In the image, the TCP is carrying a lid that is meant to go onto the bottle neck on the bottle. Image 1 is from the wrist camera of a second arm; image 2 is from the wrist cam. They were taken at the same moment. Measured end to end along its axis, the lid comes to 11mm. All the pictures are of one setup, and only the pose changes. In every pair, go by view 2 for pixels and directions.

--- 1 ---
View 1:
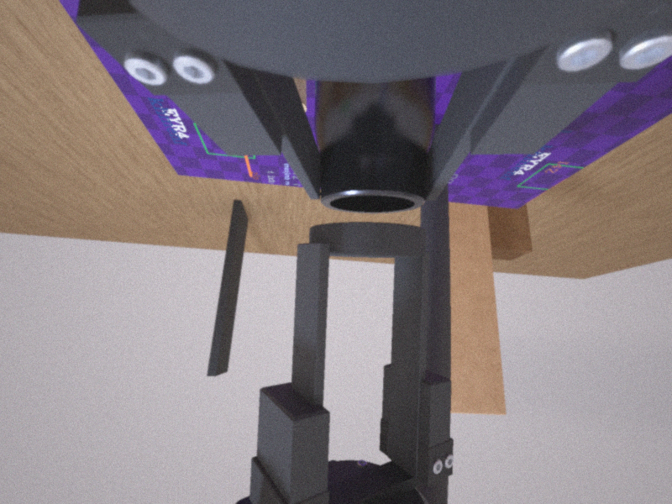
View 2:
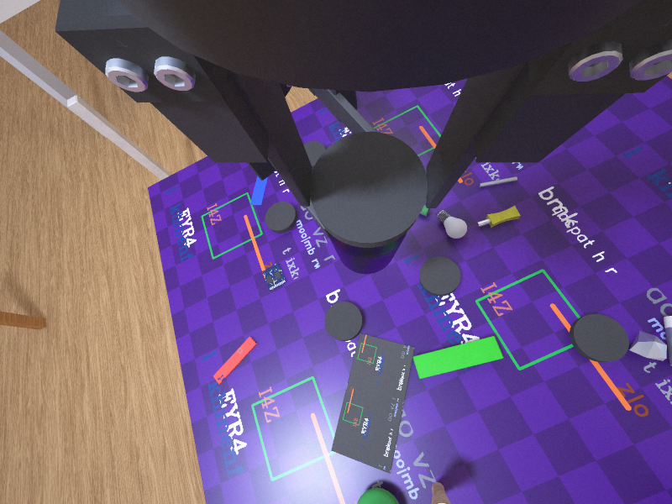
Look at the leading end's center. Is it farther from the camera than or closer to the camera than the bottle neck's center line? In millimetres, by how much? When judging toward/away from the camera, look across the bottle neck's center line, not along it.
closer, 3 mm
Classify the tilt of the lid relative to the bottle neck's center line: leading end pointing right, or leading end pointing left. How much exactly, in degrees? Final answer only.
0.0 deg
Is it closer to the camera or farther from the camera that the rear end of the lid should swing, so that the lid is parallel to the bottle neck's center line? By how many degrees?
0.0 deg

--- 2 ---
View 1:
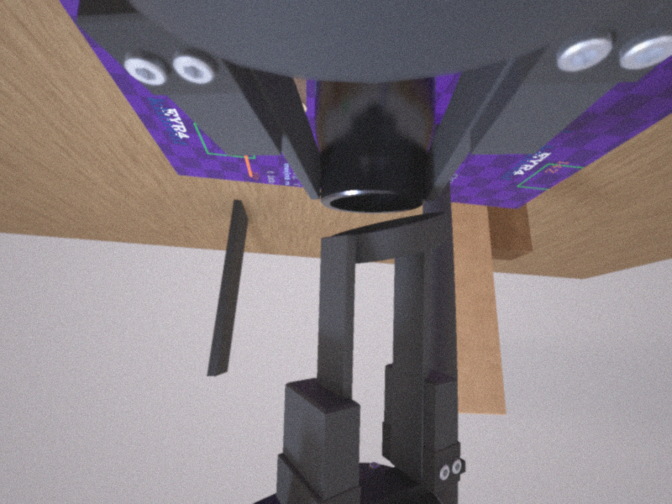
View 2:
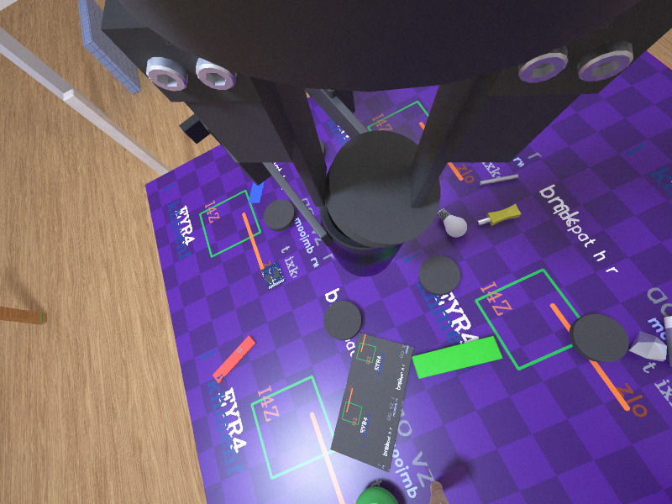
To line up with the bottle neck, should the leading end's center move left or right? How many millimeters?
left, 6 mm
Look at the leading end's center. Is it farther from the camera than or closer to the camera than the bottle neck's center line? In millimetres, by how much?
farther, 3 mm
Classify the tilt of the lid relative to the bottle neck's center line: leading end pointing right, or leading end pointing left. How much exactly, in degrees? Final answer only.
left, 17.4 deg

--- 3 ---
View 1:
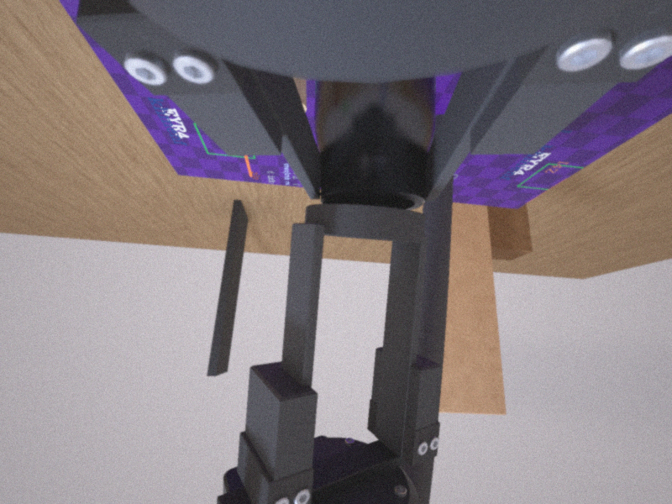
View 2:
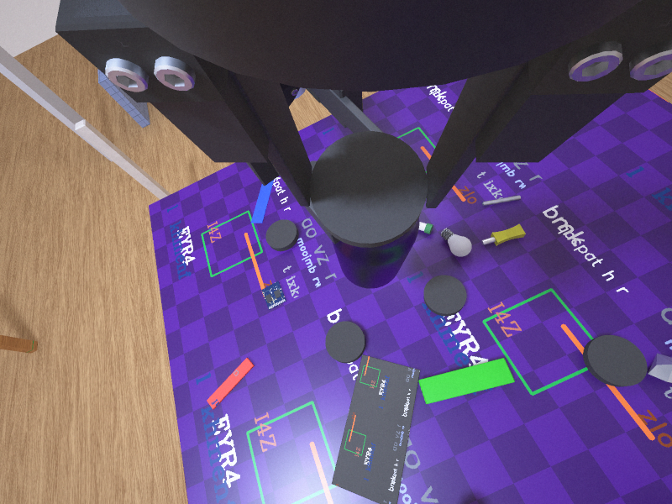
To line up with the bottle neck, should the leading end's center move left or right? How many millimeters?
right, 4 mm
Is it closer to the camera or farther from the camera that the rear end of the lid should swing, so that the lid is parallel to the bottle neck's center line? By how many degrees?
farther, 5.8 deg

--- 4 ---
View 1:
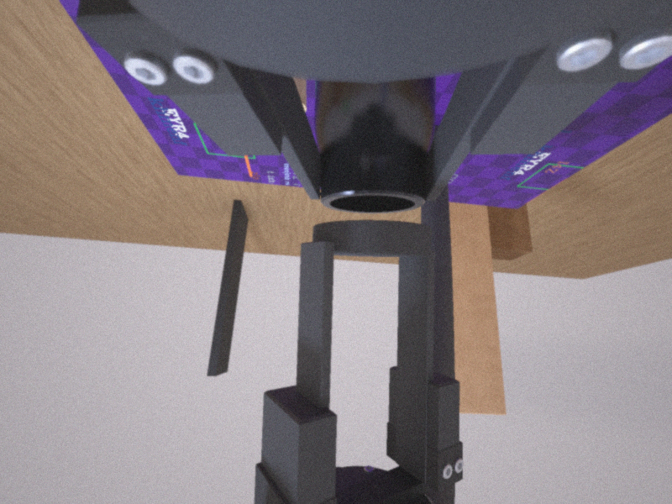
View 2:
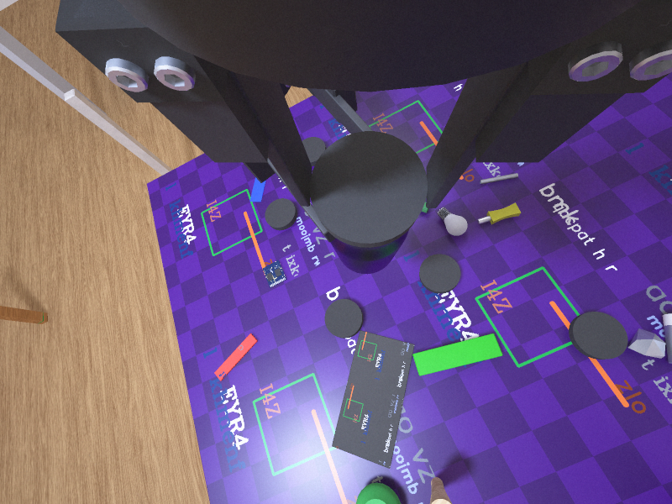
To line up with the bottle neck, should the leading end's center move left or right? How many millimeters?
0 mm
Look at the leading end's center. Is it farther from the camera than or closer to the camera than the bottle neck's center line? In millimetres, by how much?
0 mm
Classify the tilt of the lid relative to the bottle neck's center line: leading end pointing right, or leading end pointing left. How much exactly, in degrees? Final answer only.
0.0 deg
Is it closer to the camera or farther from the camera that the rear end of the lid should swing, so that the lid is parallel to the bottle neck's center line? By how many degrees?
0.0 deg

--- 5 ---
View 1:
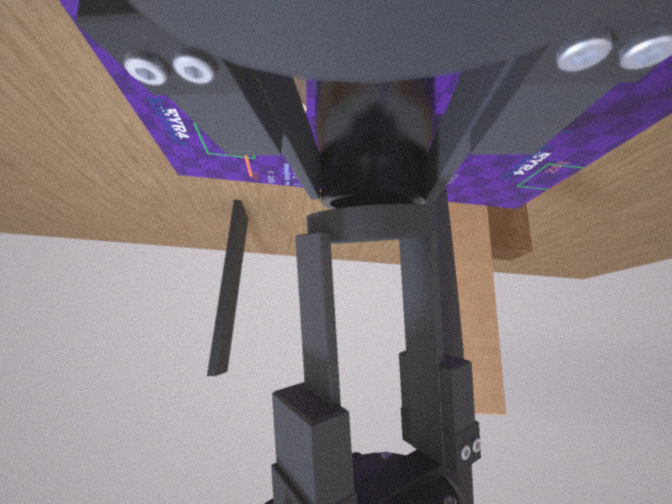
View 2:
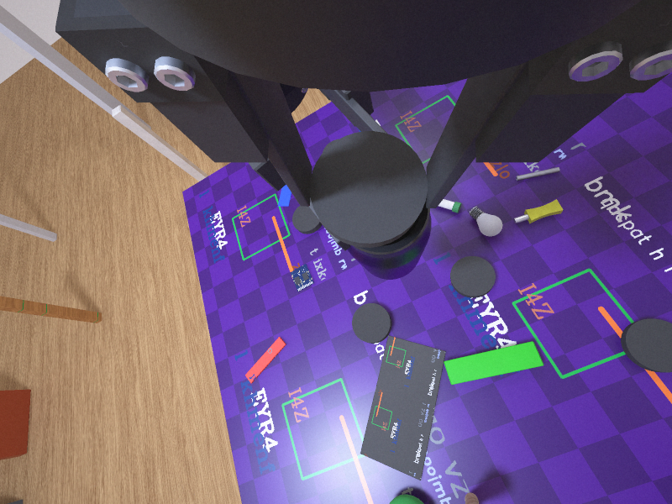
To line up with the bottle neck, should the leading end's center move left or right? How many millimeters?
right, 5 mm
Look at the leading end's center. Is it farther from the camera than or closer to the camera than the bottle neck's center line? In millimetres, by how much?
farther, 7 mm
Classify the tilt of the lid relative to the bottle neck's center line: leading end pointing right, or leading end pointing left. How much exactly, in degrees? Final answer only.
left, 6.0 deg
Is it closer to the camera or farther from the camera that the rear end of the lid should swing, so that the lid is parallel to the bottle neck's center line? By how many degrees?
farther, 1.4 deg
